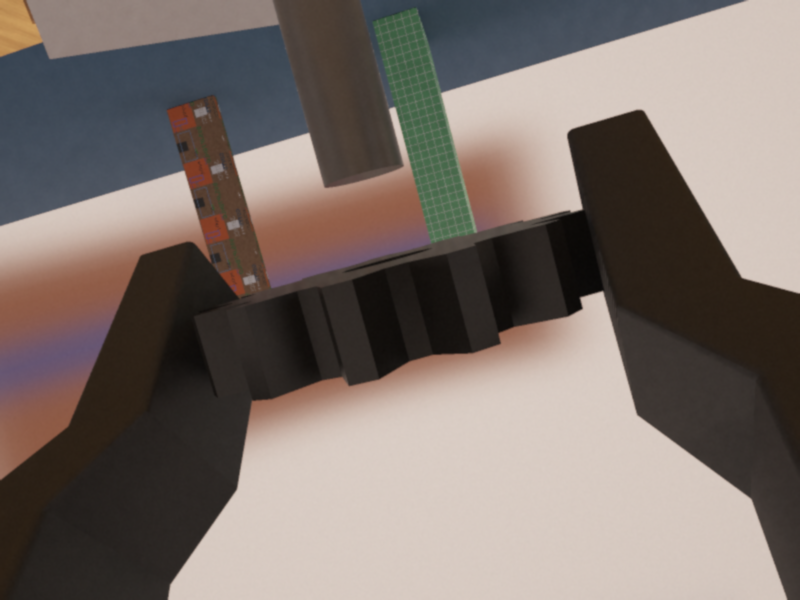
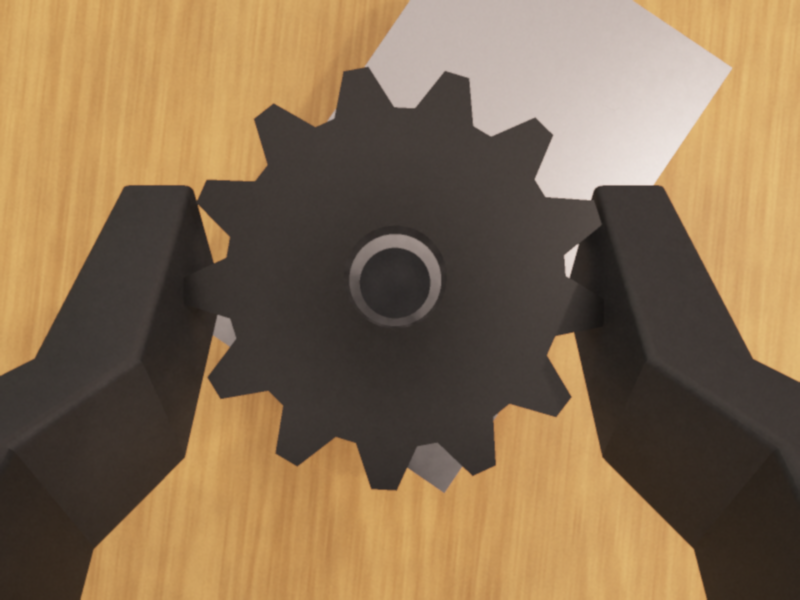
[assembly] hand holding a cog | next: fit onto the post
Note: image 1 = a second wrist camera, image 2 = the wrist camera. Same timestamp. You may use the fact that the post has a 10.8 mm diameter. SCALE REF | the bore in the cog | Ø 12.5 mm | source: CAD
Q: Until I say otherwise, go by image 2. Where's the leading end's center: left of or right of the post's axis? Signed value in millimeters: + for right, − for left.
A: 0.0
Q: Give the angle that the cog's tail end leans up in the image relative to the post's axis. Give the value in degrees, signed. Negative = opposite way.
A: 0.0
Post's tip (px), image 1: (364, 176)
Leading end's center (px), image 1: (386, 260)
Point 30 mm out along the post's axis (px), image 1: (423, 394)
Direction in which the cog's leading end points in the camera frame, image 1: [-0.26, -0.96, -0.09]
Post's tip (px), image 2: (395, 282)
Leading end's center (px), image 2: (395, 280)
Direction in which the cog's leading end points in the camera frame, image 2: [0.00, 0.01, 1.00]
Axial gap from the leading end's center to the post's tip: 11.3 mm
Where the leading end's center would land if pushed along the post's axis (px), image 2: (395, 282)
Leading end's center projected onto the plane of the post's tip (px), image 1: (364, 176)
